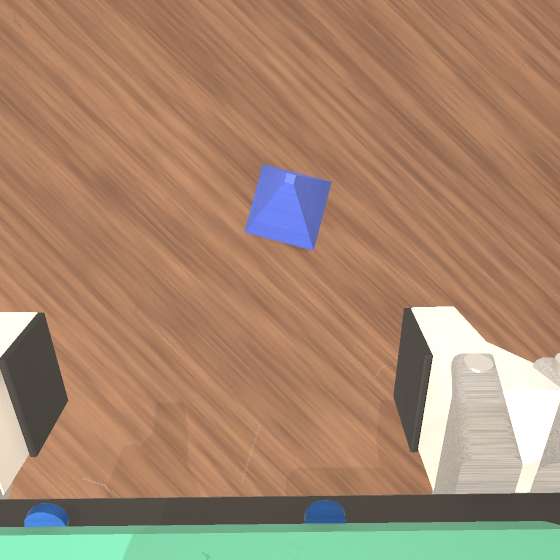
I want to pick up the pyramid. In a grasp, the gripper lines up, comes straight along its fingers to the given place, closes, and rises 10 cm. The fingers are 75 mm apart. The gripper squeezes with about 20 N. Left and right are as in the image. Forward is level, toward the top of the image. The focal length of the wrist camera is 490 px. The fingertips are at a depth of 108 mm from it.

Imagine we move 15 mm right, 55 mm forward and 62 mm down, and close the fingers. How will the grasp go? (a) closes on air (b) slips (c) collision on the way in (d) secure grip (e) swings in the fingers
d
